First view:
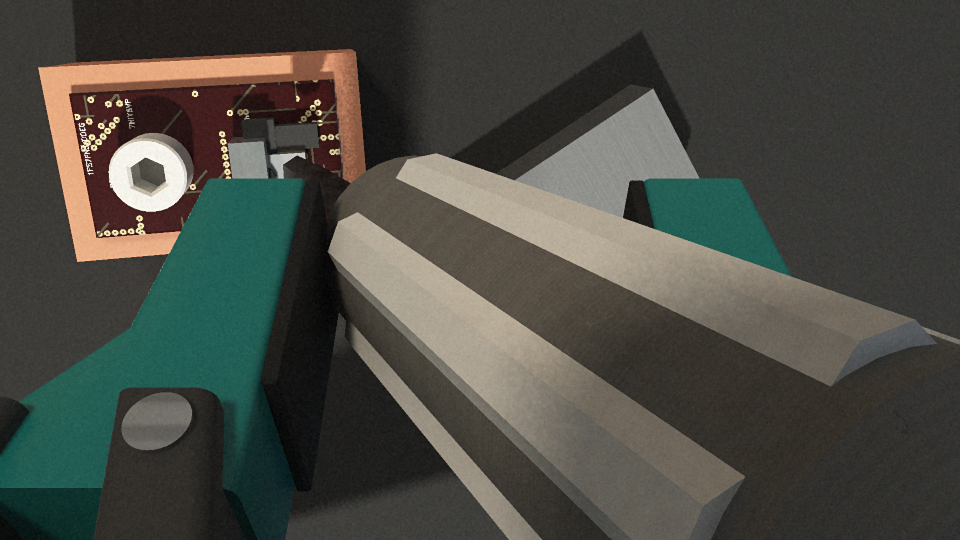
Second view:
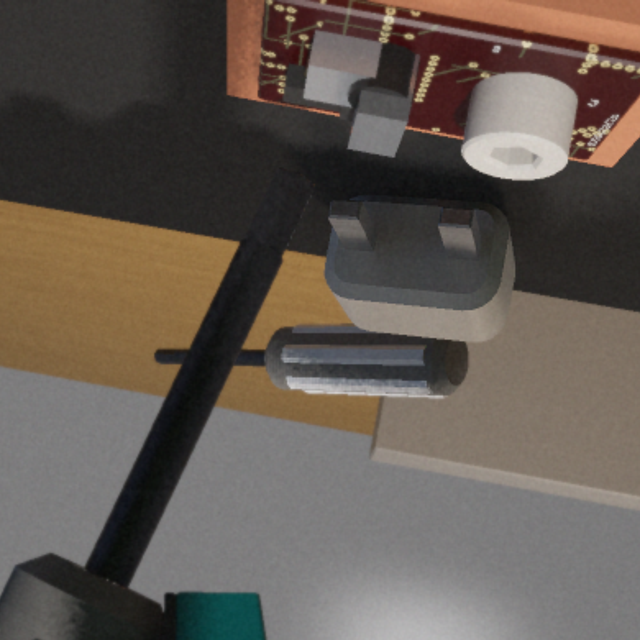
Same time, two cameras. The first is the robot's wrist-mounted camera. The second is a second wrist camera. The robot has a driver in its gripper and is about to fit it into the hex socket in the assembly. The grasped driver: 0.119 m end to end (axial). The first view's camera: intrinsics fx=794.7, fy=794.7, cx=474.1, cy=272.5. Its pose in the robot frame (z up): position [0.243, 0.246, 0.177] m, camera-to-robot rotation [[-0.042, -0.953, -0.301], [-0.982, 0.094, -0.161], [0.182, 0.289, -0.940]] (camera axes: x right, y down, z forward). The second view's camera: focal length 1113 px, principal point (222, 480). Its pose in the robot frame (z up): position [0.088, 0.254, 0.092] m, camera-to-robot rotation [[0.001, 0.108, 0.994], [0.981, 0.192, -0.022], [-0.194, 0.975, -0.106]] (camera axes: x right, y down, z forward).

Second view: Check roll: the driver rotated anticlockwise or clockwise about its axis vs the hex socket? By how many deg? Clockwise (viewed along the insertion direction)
2° clockwise
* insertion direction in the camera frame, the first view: [-0.18, -0.29, 0.94]
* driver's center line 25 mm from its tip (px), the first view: (336, 198)
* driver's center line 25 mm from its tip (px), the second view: (209, 361)
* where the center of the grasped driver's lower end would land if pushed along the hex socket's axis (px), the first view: (299, 164)
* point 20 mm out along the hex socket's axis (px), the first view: (120, 199)
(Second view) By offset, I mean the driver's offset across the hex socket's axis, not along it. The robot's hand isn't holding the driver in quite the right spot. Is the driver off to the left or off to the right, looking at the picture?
It's off to the left.
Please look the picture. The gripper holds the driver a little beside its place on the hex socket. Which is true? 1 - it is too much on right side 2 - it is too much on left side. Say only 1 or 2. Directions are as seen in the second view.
2
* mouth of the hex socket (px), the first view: (147, 175)
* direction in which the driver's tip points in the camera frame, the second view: [0.42, -0.90, 0.10]
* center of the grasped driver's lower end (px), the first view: (297, 171)
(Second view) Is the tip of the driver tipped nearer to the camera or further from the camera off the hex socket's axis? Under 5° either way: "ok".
ok
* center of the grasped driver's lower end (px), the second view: (296, 179)
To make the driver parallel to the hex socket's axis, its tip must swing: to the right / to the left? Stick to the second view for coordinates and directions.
left
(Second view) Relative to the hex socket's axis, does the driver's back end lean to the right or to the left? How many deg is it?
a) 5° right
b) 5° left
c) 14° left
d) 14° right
c
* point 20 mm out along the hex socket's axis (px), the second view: (485, 316)
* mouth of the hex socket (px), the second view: (513, 159)
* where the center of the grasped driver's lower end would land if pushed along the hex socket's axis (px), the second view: (307, 120)
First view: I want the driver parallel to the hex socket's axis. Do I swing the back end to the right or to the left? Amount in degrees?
14° left
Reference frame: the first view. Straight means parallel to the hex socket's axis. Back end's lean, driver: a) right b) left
a
